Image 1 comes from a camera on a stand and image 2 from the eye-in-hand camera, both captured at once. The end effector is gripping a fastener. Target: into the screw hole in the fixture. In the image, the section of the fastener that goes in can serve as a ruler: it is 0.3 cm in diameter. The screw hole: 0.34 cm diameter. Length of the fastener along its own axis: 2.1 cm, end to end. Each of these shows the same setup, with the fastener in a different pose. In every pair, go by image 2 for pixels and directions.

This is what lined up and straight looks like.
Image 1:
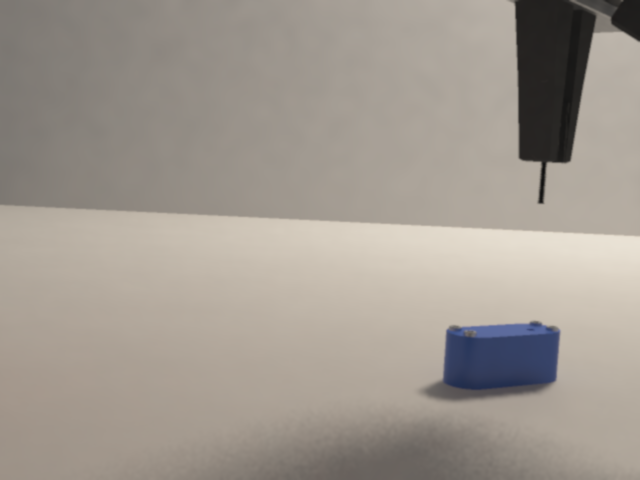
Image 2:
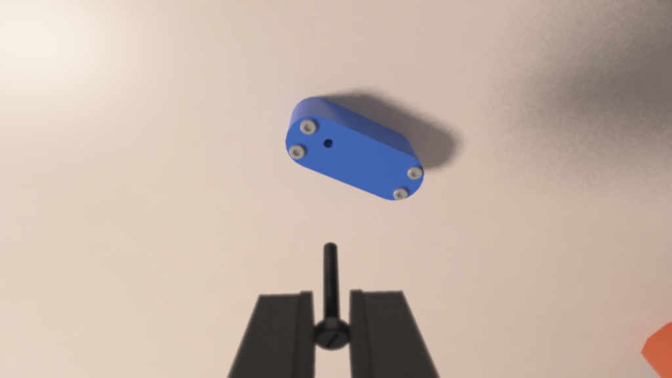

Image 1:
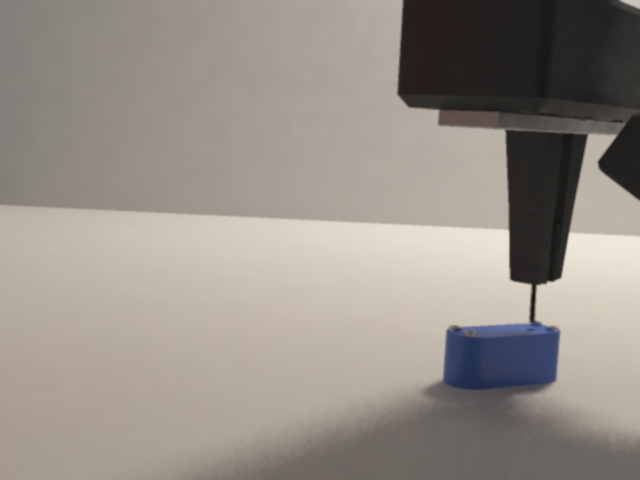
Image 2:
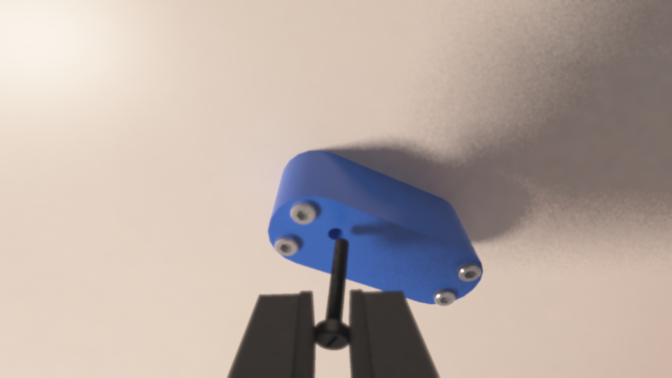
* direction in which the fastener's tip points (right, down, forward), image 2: [0.09, -0.59, 0.80]
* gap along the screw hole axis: 0.35 cm

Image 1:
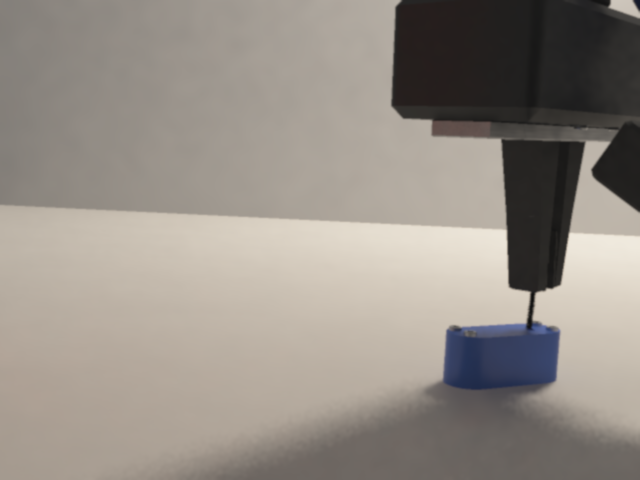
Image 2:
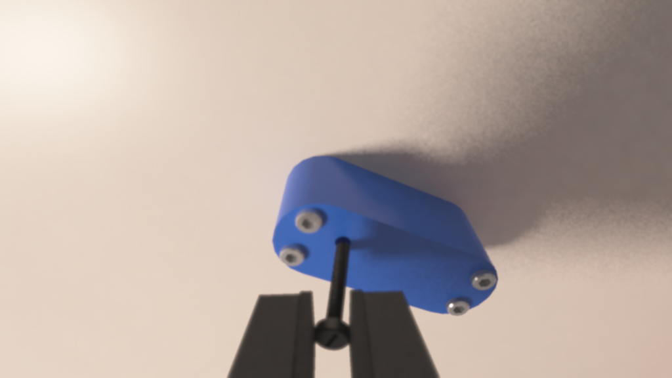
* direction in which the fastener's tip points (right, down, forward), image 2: [0.10, -0.53, 0.84]
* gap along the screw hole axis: 0.03 cm

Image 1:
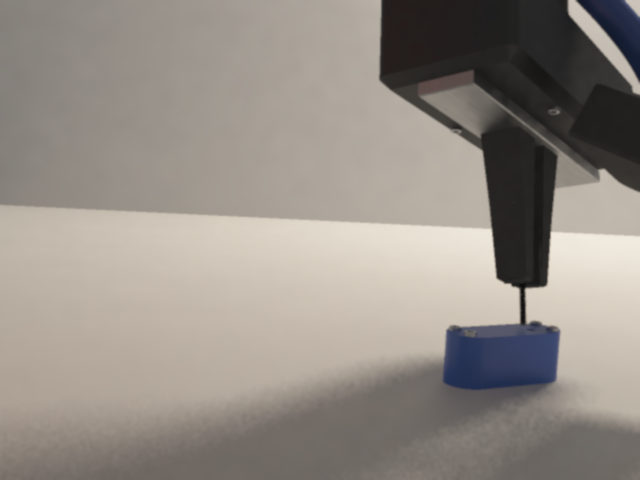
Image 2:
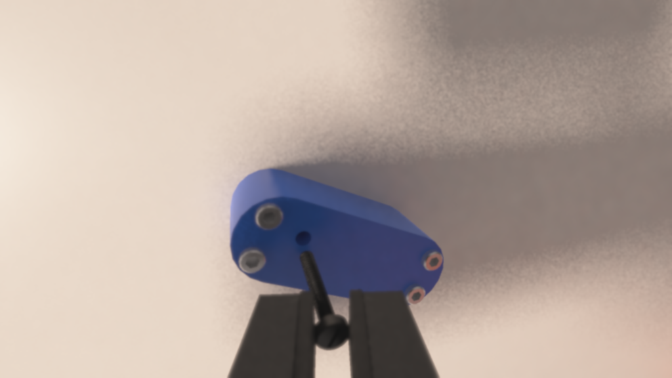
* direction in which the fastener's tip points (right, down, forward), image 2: [-0.28, -0.42, 0.86]
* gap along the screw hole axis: 0.13 cm

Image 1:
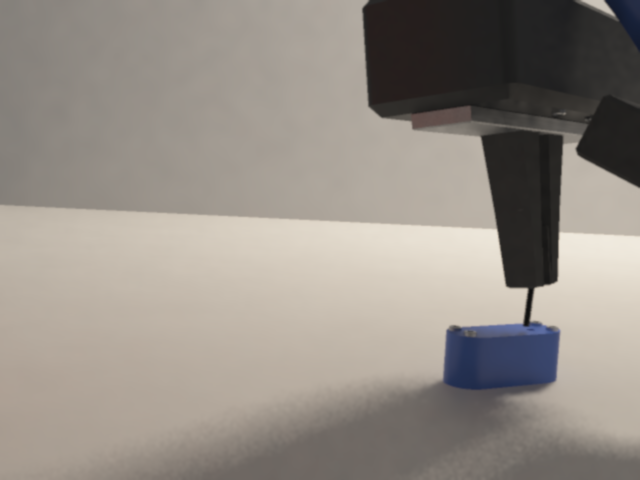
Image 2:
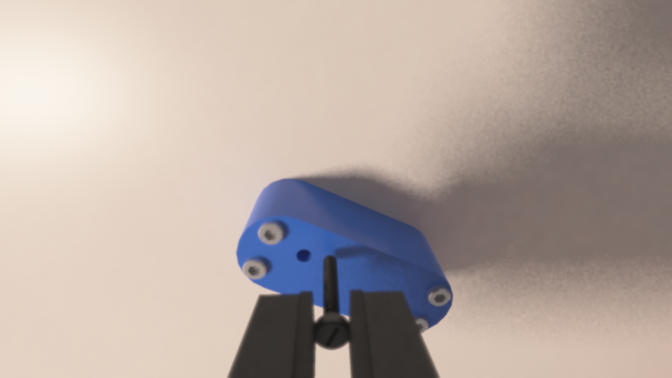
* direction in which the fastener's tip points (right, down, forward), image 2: [-0.04, -0.34, 0.94]
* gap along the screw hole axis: 0.22 cm
